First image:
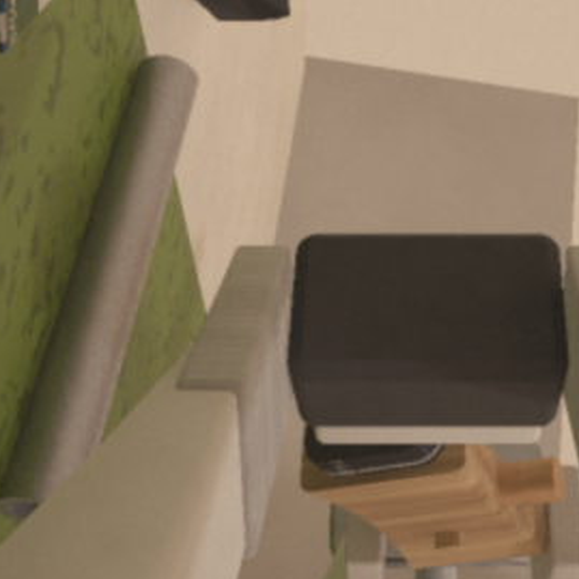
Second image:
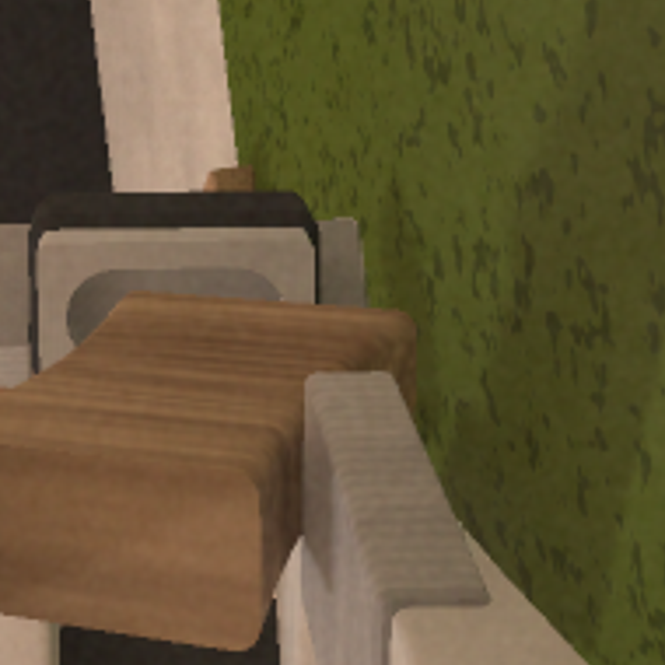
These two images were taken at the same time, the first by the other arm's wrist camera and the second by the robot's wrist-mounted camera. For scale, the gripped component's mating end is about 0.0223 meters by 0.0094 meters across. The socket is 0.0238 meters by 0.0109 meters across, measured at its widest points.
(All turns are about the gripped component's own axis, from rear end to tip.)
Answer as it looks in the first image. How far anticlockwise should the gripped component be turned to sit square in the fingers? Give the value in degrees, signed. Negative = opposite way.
0.1
